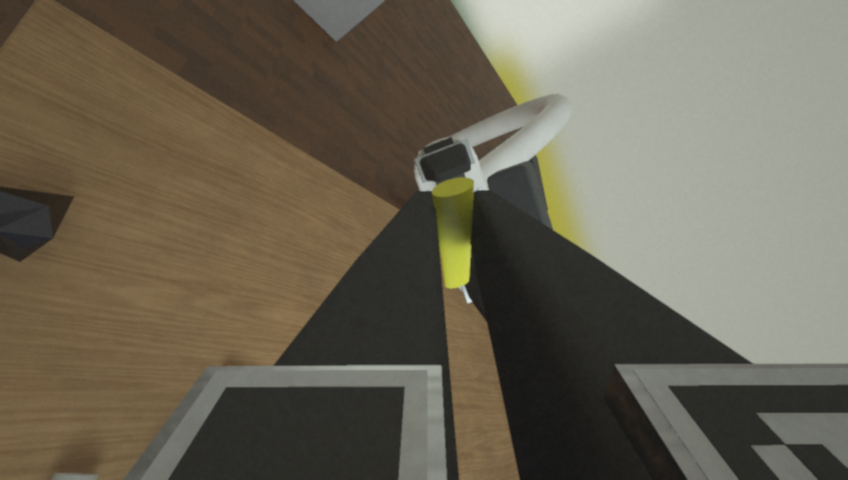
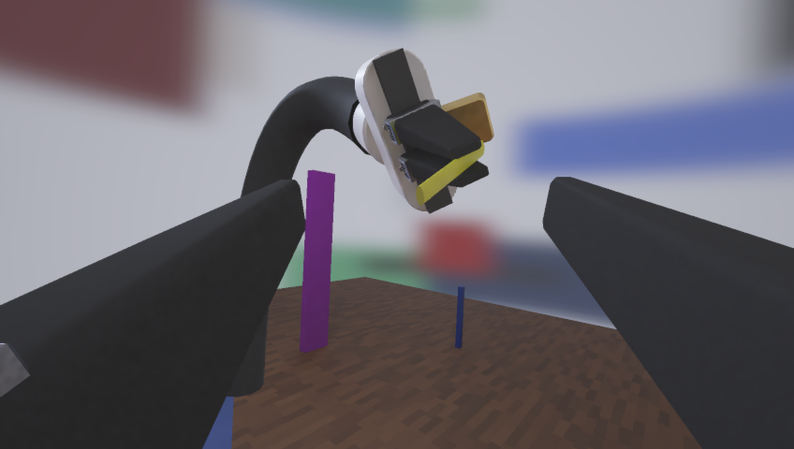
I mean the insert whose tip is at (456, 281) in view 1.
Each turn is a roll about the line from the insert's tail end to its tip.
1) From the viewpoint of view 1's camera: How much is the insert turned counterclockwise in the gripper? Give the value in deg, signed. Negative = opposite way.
15
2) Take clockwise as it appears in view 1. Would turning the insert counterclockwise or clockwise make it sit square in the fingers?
clockwise
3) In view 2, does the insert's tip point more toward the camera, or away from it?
toward
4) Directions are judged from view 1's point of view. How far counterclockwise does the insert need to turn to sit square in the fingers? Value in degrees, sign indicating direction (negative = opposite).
-15
